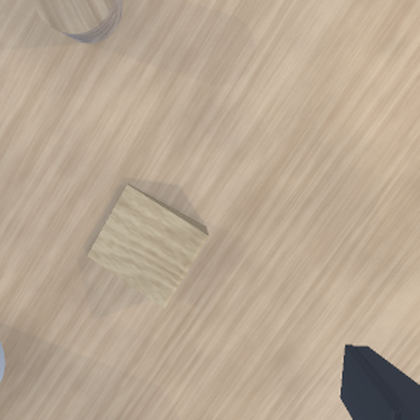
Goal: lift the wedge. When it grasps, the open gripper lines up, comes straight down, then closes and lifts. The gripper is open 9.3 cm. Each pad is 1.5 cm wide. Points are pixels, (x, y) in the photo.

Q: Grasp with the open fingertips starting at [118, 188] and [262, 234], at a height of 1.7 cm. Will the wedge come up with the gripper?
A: No
